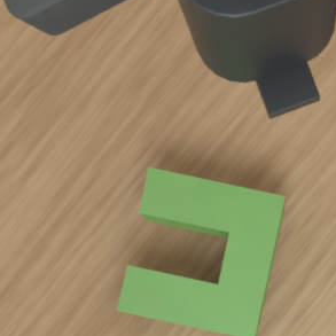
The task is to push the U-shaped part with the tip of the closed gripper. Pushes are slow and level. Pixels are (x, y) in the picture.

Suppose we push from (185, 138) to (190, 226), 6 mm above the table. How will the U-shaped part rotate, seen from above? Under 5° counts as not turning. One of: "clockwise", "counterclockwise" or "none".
counterclockwise
